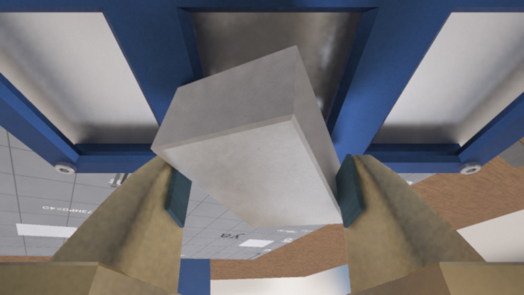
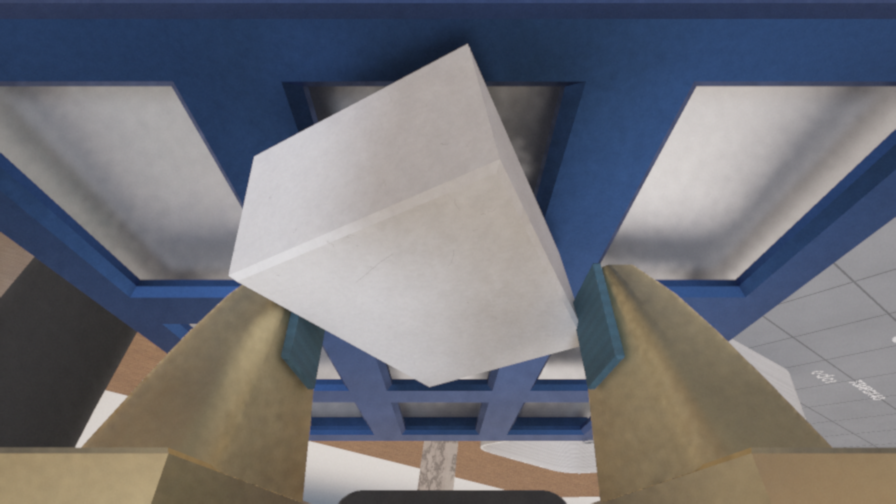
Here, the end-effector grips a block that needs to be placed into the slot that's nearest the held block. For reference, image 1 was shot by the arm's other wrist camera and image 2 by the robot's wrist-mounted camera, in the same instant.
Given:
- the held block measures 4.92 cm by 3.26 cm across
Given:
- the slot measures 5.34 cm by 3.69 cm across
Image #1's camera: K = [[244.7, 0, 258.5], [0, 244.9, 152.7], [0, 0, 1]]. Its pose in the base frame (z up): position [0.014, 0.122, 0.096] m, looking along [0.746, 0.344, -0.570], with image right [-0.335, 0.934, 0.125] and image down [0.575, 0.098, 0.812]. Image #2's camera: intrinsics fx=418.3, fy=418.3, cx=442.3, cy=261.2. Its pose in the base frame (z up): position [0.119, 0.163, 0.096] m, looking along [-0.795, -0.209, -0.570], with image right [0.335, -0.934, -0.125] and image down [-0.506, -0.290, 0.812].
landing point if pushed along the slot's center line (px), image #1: (271, 124)
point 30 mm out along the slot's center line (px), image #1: (275, 205)
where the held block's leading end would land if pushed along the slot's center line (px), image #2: (435, 198)
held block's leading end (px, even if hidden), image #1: (271, 131)
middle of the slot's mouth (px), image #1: (271, 110)

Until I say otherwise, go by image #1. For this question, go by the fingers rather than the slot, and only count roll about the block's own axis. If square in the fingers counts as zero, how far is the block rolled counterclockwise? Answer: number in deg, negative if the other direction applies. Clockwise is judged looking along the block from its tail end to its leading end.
26
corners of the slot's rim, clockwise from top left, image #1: (187, 17), (366, 17), (316, 159), (220, 159)

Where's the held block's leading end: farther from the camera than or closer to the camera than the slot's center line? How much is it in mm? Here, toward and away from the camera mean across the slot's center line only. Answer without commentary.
farther, 6.2 mm

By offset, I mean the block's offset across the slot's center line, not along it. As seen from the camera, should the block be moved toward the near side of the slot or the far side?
near
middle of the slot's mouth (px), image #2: (436, 221)

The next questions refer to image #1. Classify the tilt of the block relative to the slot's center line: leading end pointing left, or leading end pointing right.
right

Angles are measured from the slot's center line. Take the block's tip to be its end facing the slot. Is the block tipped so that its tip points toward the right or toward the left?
Its tip points toward the right.

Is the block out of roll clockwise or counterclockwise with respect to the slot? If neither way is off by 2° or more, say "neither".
counterclockwise

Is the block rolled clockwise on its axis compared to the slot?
no
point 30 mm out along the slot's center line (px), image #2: (434, 375)
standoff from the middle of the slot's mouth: 2.9 mm
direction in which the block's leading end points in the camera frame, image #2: [-0.11, -0.81, 0.57]

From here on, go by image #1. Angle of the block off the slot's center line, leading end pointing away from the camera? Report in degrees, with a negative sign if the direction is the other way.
1
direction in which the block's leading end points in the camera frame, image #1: [0.11, -0.81, 0.57]
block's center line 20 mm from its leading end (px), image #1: (265, 189)
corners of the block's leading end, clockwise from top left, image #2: (262, 154), (463, 48), (553, 249), (420, 295)
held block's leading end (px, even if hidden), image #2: (435, 210)

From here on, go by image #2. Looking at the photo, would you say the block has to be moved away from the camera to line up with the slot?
Yes

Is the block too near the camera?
Yes
